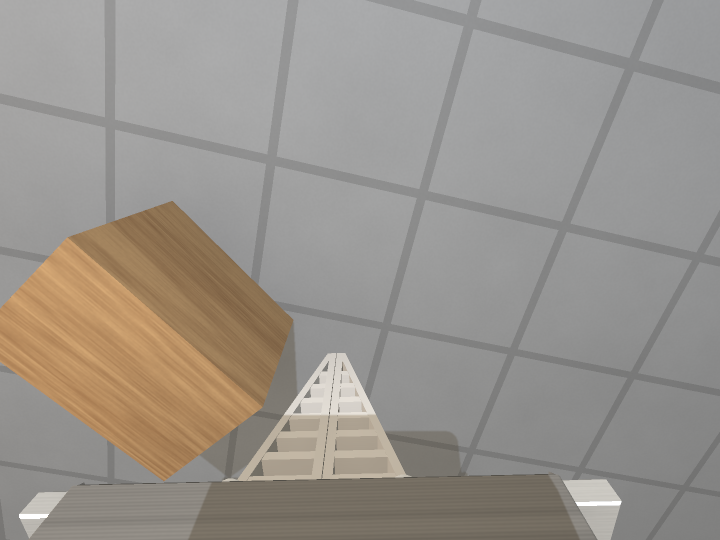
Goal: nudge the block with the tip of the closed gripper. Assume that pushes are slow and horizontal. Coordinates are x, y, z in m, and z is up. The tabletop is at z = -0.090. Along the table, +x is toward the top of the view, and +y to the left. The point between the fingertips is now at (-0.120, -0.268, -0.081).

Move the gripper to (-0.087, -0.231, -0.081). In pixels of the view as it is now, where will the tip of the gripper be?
(224, 283)

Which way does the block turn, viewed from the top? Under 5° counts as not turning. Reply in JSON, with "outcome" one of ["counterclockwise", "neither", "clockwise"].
{"outcome": "counterclockwise"}
